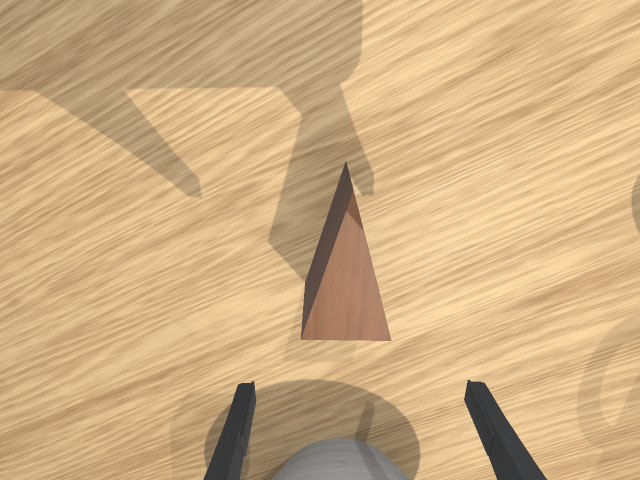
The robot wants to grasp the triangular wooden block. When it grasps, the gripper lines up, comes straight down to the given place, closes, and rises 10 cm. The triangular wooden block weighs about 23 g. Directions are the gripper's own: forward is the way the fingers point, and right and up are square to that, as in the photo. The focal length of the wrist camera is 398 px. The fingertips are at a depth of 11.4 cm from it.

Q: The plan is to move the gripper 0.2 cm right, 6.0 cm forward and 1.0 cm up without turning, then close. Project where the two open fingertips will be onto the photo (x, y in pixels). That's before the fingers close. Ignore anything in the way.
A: (279, 262) and (425, 261)

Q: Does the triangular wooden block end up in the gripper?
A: Yes.

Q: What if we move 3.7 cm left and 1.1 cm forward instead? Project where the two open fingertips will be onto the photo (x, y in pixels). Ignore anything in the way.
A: (141, 365) and (334, 364)

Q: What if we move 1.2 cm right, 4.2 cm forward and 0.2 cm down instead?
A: (304, 310) and (460, 309)

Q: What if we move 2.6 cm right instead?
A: (347, 390) and (558, 389)

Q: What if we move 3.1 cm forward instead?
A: (268, 325) and (436, 323)
